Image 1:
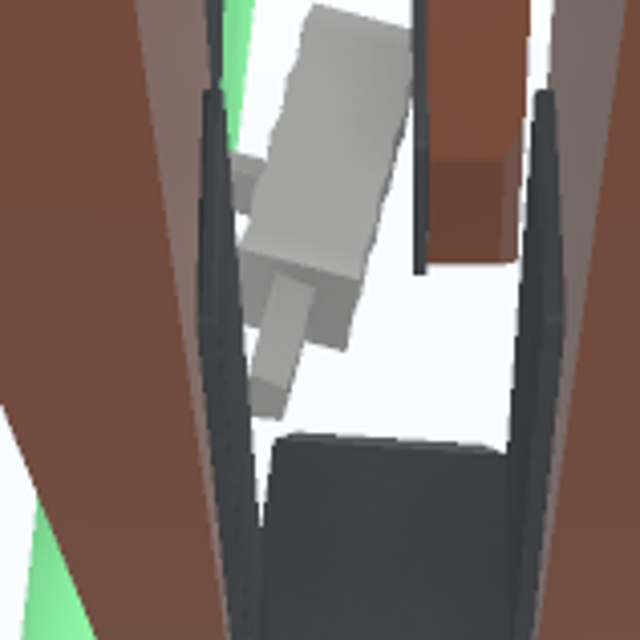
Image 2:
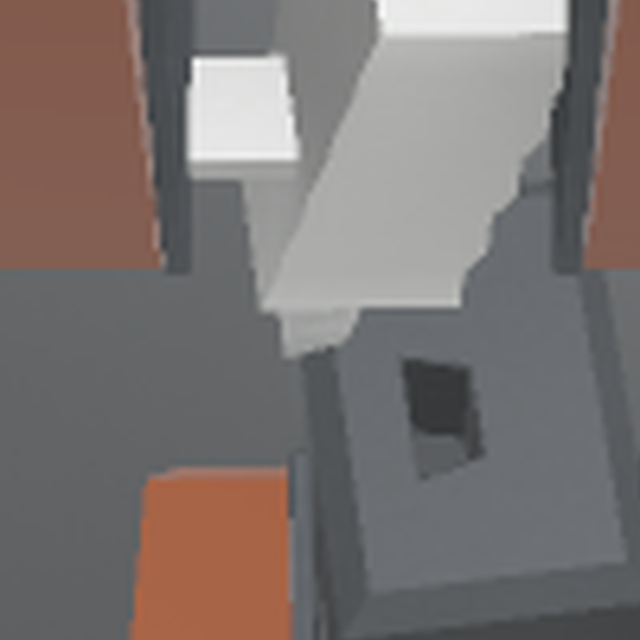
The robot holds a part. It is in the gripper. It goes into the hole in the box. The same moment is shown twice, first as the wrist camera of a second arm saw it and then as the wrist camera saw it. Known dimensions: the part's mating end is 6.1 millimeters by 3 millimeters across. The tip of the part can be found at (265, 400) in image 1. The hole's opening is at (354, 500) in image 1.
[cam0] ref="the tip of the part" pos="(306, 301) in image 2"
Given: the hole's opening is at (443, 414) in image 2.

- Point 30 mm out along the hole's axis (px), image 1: (358, 140)
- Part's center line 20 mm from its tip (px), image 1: (327, 177)
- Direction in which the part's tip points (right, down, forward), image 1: [-0.21, 0.91, -0.36]
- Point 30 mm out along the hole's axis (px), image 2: (459, 121)
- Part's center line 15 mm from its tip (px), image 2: (376, 143)
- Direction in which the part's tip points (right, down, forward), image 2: [-0.28, 0.42, 0.86]
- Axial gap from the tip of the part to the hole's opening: 9.0 mm
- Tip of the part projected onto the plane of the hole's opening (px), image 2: (308, 381)
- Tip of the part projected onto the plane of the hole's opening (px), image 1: (262, 512)
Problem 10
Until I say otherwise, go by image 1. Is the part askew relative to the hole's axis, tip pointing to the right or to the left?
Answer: Left
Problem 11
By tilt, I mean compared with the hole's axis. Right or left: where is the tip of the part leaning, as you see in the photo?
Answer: left
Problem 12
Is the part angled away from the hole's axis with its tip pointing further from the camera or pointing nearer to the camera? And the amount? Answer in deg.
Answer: 1.5° nearer
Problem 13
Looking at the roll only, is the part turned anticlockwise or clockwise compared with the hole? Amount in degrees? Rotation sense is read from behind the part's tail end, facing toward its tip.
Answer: 0.3° anticlockwise
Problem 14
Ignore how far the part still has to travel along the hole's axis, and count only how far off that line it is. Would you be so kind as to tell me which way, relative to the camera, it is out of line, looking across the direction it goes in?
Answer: Away from the camera
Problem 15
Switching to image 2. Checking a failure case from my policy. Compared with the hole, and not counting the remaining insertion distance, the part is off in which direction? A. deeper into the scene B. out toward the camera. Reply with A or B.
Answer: A
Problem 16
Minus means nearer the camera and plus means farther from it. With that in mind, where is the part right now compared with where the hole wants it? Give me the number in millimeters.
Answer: +1.6 mm
